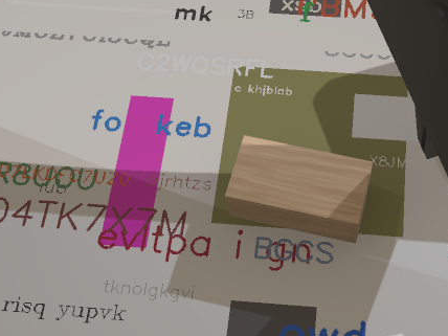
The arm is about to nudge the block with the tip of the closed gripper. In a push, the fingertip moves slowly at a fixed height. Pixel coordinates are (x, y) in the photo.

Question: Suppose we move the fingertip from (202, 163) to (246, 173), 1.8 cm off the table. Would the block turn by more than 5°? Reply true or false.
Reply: false
